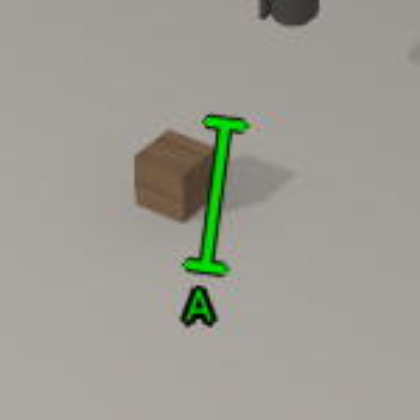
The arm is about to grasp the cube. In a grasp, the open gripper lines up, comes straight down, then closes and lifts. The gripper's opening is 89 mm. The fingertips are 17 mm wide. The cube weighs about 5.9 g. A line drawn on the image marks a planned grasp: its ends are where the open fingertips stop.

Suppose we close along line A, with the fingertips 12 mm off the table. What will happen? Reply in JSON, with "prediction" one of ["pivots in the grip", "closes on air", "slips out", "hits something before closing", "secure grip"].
{"prediction": "slips out"}
